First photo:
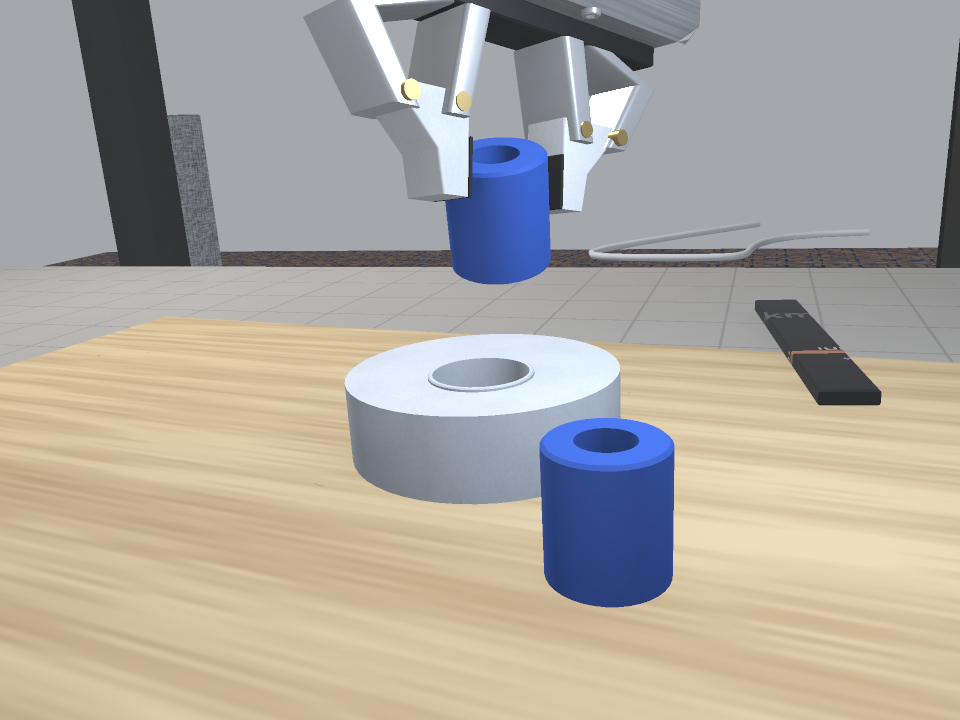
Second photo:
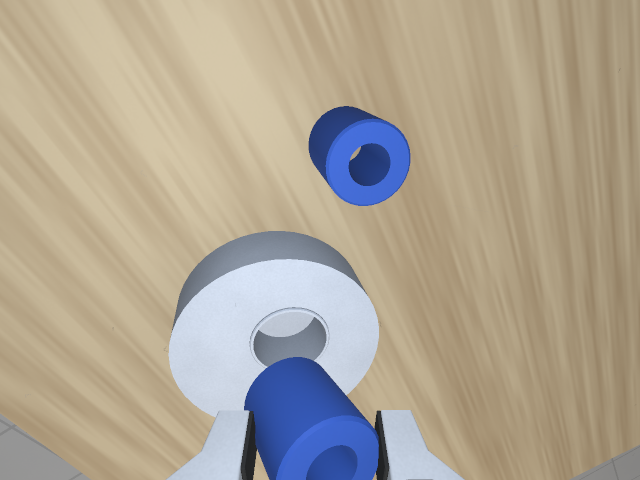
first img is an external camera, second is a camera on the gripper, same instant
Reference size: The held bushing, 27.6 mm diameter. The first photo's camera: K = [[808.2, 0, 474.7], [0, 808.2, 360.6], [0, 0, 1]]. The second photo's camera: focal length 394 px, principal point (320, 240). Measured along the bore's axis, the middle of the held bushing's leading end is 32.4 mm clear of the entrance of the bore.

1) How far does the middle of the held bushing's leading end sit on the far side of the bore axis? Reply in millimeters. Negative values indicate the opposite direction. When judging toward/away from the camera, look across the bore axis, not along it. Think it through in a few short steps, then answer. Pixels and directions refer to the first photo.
The first photo: leading end at (501, 260), bore at (480, 371)
The second photo: leading end at (288, 399), bore at (290, 342)
Let g be the gap along the axis, d the offset away from the first photo's camera, and s the offset to the right in the first photo
s ≈ 7.5 mm
In the first photo it looks 30.6 mm out along the axis: 0.96 g + 0.29 d = 30.6
In the second photo it looks -4.1 mm across the axis (right is positive): -0.75 d - 0.66 s = -4.1
Solving: g = 32.2 mm, d = -1.1 mm
=> -1.1
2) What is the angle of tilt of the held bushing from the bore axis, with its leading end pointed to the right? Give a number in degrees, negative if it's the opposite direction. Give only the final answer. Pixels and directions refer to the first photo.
1
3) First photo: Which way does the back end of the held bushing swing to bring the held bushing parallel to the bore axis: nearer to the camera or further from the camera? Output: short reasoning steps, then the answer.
If it were straight, the held bushing would be seen about 81° from end-on
It's seen about 63° from end-on
Its back end leans 81 - 63 = 18° nearer to the camera, so its leading end points further from the camera
=> further
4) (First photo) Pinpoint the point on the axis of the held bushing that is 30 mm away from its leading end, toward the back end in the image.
(494, 156)
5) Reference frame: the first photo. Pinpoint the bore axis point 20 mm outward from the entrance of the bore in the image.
(476, 304)
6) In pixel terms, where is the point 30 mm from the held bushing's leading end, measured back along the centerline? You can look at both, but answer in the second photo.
(331, 469)
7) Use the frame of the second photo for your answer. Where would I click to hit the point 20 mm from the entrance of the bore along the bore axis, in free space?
(298, 380)
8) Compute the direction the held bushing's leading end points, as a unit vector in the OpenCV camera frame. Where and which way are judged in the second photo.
[-0.41, -0.19, 0.89]
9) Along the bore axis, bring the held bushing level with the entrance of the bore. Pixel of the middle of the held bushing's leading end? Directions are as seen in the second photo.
(277, 331)
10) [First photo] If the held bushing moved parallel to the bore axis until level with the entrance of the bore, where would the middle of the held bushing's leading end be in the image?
(506, 371)
